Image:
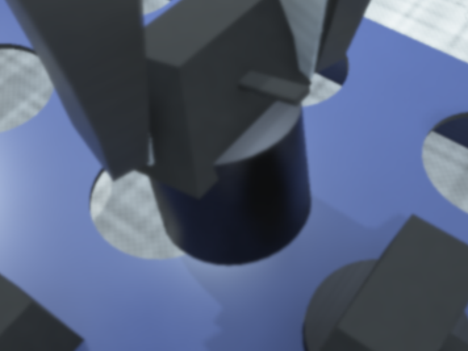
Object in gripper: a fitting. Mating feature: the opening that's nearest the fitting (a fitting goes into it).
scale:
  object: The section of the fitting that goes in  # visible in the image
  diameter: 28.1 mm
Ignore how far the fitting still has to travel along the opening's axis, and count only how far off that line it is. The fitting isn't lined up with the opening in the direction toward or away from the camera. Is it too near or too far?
Too near

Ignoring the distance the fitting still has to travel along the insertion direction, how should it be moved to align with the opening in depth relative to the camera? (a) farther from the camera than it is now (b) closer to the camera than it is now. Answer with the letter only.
a

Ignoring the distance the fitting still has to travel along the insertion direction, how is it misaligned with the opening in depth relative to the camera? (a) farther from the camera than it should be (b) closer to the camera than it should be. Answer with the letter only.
b

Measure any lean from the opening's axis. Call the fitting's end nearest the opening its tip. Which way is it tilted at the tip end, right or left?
right

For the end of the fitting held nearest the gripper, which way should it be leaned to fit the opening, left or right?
right

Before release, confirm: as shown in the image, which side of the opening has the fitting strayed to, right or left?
Right

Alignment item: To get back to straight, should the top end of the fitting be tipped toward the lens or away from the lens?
The top end should be tipped 13° toward the lens.
